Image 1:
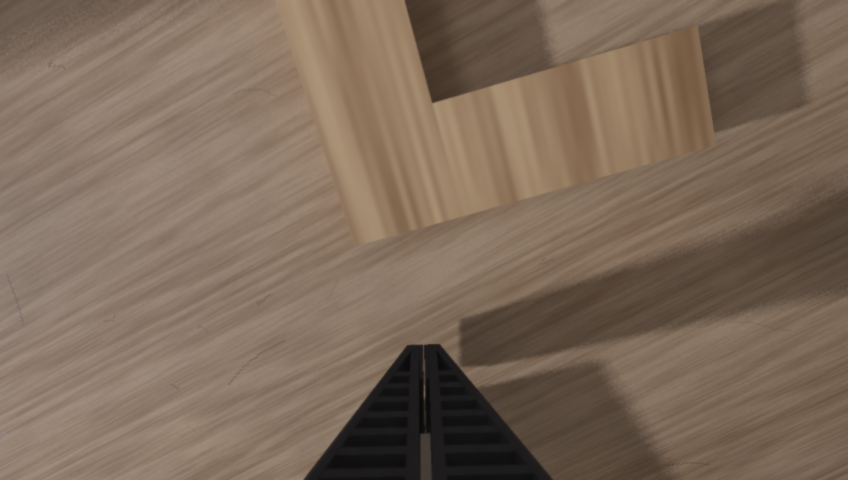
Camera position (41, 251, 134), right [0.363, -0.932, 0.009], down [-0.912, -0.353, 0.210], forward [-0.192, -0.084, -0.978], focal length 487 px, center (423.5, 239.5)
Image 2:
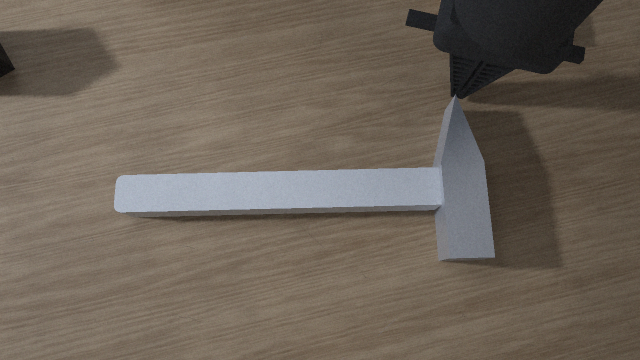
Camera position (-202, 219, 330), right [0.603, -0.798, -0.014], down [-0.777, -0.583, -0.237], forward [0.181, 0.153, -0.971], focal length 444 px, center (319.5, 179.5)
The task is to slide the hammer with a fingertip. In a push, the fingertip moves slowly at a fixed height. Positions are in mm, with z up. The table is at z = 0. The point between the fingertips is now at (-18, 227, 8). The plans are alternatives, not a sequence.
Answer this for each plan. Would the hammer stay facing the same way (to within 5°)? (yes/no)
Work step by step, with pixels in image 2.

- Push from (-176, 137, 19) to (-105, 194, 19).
Center of mass: (437, 193)
Path: (446, 332) to (435, 198)
Looking along the push, its line passes 3 mm left of the center of mass.
That leaves almost no lever to turn it.
Answer: yes

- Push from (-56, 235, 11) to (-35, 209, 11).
Center of mass: (437, 193)
Path: (423, 118) to (467, 117)
Looking along the push, its line passes 59 mm left of the center of mass.
Pushing on the left turns it clockwise.
Answer: no

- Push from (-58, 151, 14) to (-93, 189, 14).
Center of mass: (437, 193)
Path: (519, 183) to (448, 191)
Looking along the push, its line passes 1 mm right of the center of mass.
That leaves almost no lever to turn it.
Answer: yes

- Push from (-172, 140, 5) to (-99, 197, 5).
Center of mass: (437, 193)
Path: (442, 322) to (431, 193)
Looking along the push, its line passes 2 mm left of the center of mass.
That leaves almost no lever to turn it.
Answer: yes

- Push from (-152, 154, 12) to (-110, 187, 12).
Center of mass: (437, 193)
Path: (443, 287) to (436, 210)
Looking along the push, its line passes 1 mm left of the center of mass.
That leaves almost no lever to turn it.
Answer: yes
